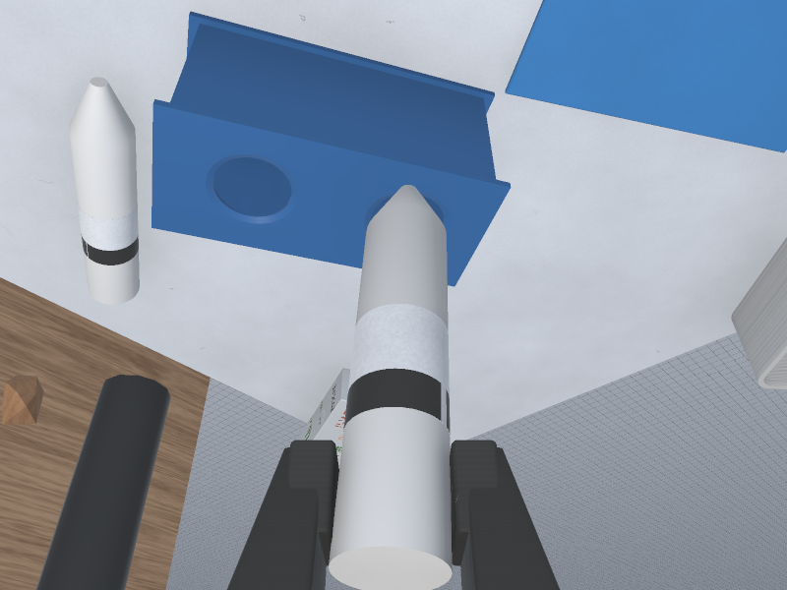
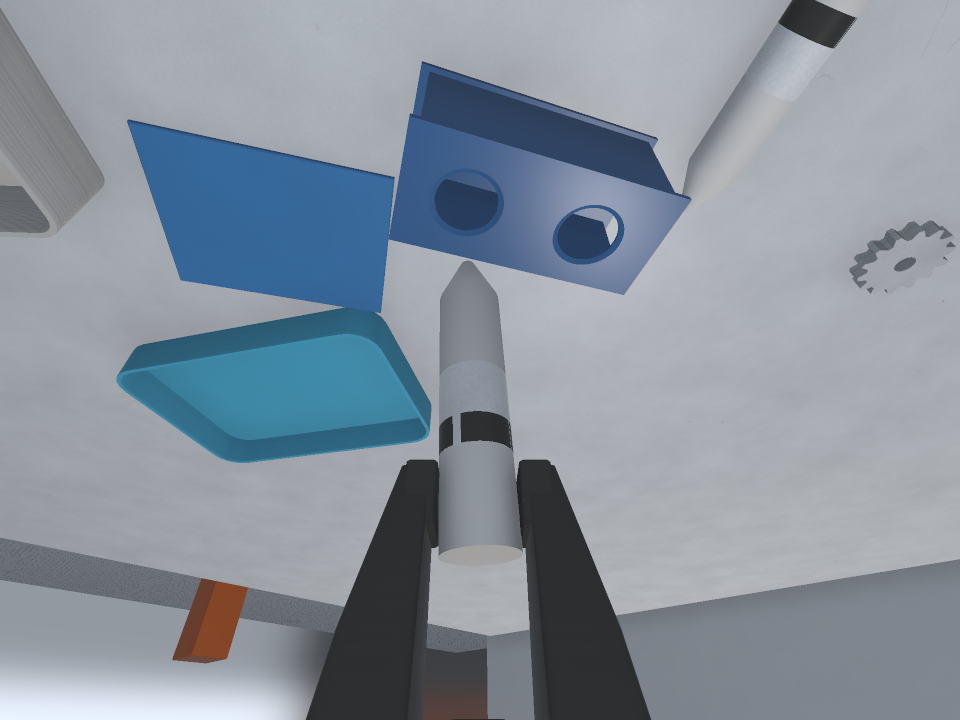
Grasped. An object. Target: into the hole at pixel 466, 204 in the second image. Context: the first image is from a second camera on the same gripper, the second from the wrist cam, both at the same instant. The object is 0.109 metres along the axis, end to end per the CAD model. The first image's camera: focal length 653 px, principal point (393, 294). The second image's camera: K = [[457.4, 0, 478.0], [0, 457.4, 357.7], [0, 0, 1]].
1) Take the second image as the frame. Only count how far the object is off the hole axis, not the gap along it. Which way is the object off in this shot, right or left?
It's off to the right.
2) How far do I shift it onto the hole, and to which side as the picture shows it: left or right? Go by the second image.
1 mm to the left
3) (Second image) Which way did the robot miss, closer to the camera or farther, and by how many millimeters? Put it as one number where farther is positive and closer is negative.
+22 mm
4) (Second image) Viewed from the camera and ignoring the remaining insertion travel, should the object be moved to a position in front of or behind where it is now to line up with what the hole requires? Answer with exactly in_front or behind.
in_front
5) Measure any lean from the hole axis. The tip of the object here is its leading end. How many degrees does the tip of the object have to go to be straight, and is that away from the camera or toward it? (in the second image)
4°, away from the camera
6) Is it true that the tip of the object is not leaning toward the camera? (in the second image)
No
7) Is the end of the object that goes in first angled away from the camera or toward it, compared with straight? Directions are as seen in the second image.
toward
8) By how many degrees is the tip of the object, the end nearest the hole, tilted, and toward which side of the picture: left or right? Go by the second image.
3° to the left
